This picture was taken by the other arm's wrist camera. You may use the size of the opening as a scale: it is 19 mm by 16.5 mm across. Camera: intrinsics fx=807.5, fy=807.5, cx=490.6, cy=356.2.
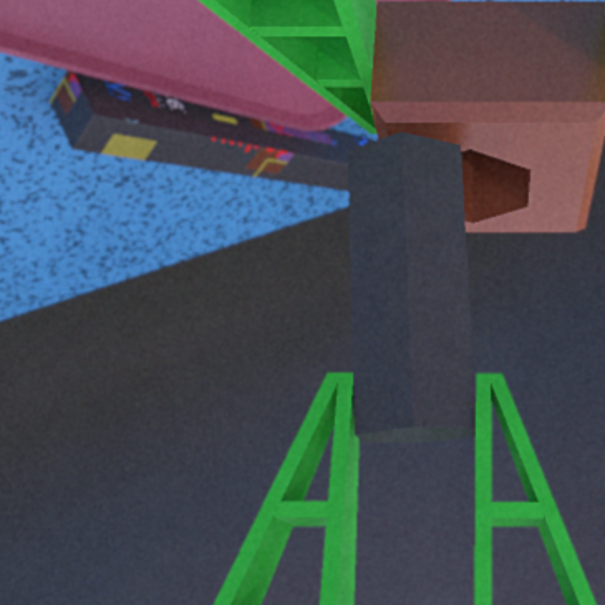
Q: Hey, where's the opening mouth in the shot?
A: (471, 189)

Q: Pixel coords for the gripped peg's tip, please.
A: (406, 162)

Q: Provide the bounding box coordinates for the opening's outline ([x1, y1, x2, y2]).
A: [411, 151, 530, 221]

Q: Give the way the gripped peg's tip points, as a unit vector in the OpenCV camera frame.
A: [-0.06, -0.98, 0.21]

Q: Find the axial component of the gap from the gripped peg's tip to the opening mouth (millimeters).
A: 2.1

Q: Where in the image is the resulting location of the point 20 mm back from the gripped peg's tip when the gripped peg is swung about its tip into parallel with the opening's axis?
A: (400, 301)

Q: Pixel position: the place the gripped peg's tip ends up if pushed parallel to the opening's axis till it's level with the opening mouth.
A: (407, 148)

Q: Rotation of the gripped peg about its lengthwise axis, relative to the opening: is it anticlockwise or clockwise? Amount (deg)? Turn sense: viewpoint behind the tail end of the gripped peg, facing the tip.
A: 1° clockwise

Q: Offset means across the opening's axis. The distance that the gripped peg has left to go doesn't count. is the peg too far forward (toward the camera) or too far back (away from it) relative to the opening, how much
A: too far forward, 8.9 mm

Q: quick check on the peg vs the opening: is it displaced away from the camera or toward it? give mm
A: toward the camera, 8.9 mm

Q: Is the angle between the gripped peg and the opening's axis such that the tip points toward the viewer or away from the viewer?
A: Toward

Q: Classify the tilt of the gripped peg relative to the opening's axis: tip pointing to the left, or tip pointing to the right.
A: Left

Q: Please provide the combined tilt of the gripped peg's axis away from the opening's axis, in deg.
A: 10
